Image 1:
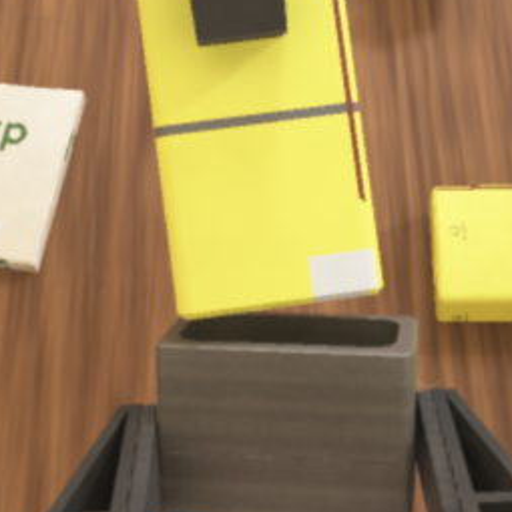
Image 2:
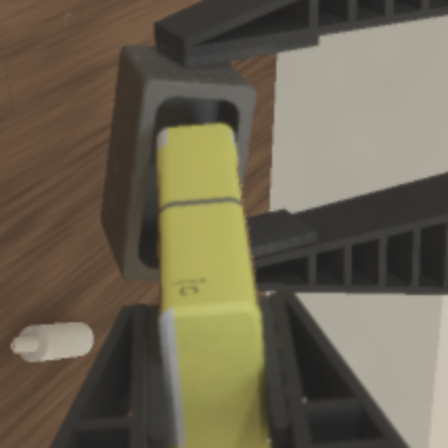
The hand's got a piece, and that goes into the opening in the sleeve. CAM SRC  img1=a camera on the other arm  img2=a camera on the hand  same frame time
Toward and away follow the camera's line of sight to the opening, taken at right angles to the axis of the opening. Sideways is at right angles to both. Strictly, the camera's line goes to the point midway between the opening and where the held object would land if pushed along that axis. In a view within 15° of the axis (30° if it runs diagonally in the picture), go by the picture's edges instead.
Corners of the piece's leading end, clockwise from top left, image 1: x=186, y=314, x=368, y=289, x=378, y=293, x=184, y=320
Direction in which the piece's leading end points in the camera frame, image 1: [0.13, 0.99, -0.05]
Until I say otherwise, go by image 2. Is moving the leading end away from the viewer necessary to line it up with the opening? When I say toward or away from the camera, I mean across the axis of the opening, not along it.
No
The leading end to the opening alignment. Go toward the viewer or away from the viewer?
Toward
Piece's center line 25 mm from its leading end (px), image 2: x=206, y=280
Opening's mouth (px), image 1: x=290, y=329
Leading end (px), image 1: x=280, y=304
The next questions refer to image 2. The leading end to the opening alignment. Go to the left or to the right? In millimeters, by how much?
0.3 mm left
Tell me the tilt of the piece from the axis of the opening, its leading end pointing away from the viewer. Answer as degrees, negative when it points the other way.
-1.4
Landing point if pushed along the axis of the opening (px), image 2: x=195, y=192
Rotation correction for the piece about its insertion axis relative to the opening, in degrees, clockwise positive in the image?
+12.7
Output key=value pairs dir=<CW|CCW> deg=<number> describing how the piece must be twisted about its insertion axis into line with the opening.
dir=CW deg=12.7
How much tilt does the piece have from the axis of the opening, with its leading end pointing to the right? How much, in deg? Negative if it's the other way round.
12.7
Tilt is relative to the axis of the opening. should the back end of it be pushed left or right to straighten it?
right
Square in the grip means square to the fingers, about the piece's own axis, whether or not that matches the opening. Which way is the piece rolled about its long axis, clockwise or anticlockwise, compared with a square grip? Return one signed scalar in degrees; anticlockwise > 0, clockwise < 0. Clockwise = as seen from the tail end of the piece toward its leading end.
0.0
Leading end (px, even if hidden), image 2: x=200, y=201
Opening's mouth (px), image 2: x=188, y=185
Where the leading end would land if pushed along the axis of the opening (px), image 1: x=280, y=331
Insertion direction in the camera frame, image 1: [0.01, 0.99, 0.14]
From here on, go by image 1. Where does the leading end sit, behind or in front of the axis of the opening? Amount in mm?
1.2 mm in front
